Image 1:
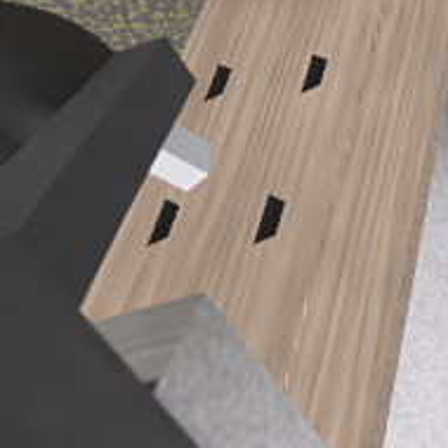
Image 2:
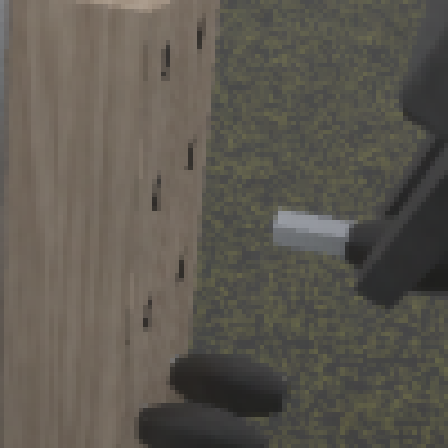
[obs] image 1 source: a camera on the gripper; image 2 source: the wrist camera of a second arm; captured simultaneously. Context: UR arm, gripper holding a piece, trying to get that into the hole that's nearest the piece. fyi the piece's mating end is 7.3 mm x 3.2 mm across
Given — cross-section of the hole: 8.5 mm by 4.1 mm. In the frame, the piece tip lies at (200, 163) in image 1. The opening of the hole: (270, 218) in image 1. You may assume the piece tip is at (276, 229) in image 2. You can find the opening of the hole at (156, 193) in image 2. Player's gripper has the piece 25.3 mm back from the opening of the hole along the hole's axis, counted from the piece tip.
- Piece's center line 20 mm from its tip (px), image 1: (95, 105)
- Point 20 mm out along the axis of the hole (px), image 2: (256, 212)
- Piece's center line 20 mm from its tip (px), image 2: (382, 248)
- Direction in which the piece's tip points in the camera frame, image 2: [-0.95, -0.15, 0.27]
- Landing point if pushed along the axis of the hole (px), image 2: (146, 204)
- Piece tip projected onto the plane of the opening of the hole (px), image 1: (300, 218)
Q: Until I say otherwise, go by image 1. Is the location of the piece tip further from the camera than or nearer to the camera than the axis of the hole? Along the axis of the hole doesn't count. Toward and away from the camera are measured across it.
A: Nearer
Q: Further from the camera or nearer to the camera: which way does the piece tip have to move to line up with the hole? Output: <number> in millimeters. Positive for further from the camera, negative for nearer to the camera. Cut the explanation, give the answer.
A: 5.6
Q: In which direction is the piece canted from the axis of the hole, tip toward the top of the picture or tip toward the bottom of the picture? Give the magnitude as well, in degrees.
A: 0°
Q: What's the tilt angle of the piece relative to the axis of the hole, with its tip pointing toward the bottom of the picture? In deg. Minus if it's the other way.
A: 0
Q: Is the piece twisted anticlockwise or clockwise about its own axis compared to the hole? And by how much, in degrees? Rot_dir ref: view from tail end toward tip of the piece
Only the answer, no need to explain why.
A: Anticlockwise, 19°
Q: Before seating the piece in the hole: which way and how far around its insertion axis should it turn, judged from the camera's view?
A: clockwise 19°
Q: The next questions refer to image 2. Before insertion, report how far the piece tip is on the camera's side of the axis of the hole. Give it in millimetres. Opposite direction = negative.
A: 5.4
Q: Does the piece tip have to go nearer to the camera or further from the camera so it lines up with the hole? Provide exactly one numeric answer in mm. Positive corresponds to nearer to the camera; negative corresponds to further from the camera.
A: -5.4
